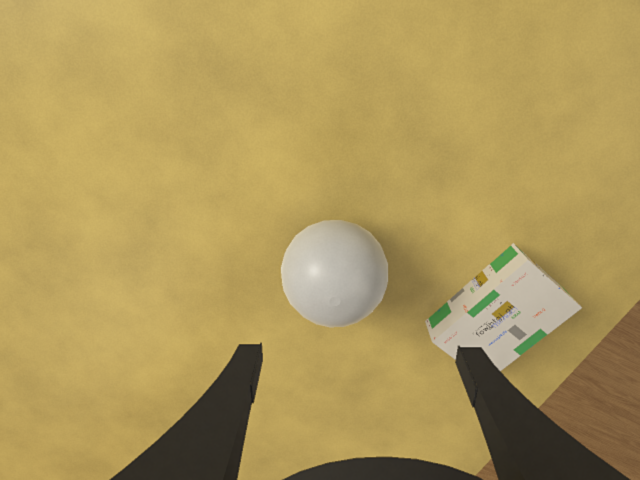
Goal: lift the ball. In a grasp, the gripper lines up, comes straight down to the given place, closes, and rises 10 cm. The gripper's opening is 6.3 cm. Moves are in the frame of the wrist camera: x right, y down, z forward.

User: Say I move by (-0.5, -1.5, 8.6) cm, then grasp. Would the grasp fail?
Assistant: No.
